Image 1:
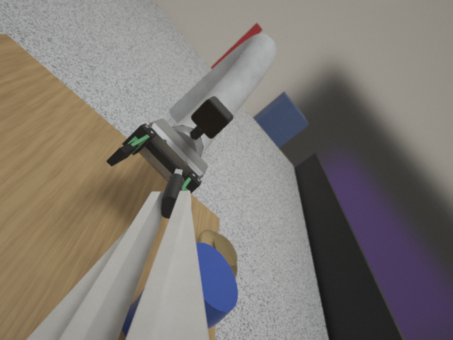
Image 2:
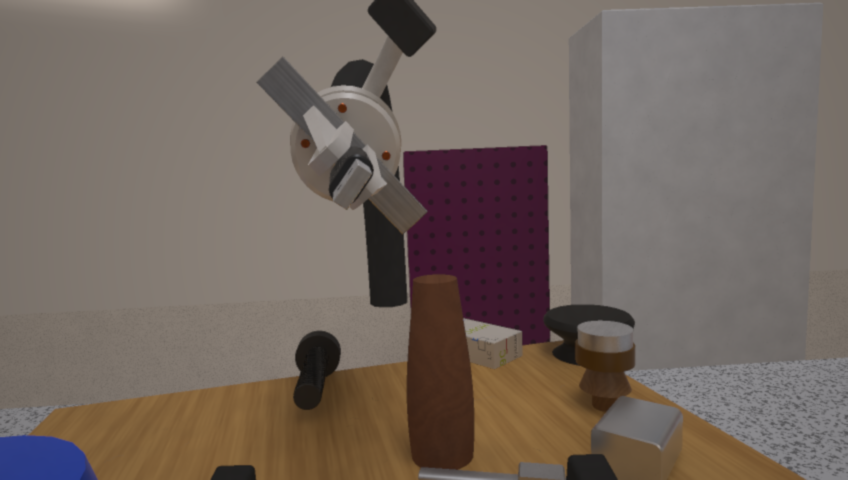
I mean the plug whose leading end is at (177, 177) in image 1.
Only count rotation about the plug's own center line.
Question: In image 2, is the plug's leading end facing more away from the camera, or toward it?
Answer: Toward

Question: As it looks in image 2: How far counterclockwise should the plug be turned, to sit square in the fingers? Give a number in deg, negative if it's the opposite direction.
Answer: -12
